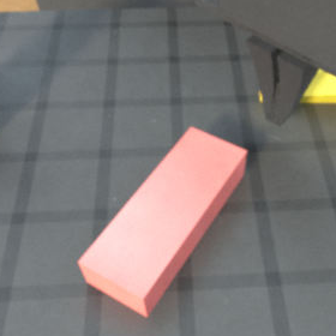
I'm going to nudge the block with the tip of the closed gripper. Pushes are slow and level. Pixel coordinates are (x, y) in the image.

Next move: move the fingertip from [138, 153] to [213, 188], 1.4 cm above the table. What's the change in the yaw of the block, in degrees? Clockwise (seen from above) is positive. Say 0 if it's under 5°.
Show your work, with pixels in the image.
In the image, it goes mostly right.
The center of mass is at [171, 213].
The push's line passes above the center of mass.
Pushing right, above the center of mass, turns it clockwise.
Answer: 36
